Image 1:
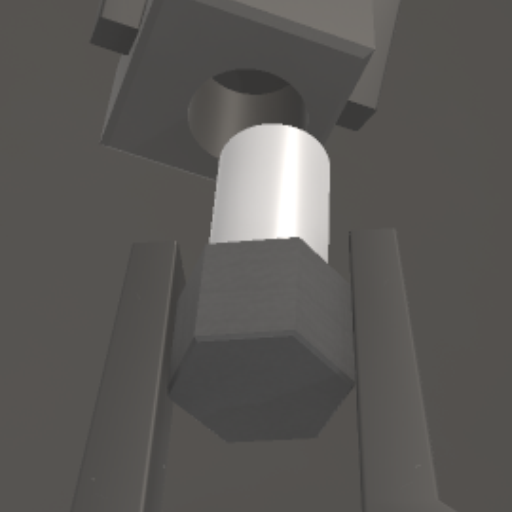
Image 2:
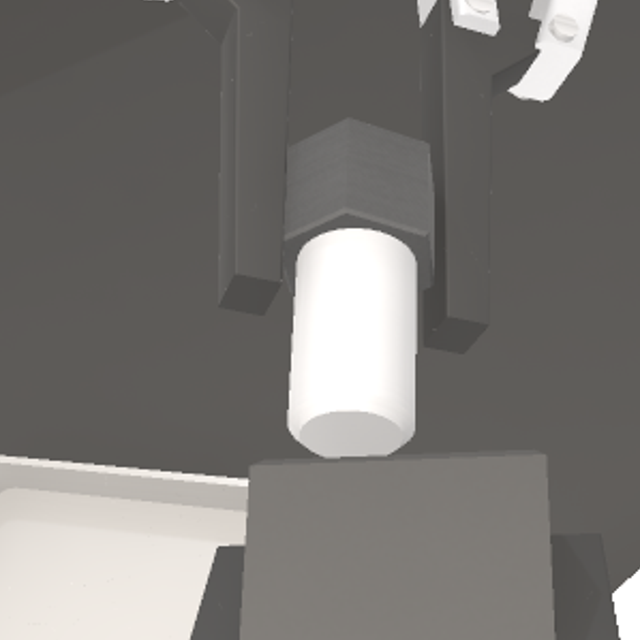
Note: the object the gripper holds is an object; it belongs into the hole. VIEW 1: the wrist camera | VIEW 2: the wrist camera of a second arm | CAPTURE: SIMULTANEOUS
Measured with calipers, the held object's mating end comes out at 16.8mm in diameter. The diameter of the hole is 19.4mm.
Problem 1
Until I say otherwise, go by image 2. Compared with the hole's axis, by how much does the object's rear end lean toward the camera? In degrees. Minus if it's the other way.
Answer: -2
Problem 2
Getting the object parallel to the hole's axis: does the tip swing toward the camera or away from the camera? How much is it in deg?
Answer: 2° away
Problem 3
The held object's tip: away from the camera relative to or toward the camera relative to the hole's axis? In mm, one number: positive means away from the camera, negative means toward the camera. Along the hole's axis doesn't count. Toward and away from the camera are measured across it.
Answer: -1.5
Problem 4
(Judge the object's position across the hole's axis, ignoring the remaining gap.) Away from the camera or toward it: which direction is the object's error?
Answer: Toward the camera.
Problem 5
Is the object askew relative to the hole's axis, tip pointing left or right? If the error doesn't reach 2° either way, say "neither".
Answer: neither
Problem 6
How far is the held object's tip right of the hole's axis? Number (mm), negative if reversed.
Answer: -4.5
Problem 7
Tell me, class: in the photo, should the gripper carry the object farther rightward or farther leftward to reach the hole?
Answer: It should carry it farther rightward.
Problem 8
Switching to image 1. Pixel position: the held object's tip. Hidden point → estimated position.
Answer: [274, 160]
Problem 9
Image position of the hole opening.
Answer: [247, 118]
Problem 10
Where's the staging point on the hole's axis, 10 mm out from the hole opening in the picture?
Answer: [244, 157]
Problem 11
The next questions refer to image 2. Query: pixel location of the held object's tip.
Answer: [351, 436]
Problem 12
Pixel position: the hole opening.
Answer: [384, 516]
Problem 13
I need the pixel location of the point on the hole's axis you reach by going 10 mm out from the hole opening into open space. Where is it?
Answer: [385, 447]
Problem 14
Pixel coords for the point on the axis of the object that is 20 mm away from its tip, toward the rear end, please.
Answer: [355, 311]
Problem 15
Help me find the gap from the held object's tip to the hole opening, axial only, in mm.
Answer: 10.8
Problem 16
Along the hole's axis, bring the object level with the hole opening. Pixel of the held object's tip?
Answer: [349, 511]
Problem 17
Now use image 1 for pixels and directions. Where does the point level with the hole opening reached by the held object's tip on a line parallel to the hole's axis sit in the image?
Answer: [277, 117]
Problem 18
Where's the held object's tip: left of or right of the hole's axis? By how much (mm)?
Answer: 4.7 mm right
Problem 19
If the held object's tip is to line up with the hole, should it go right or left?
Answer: left
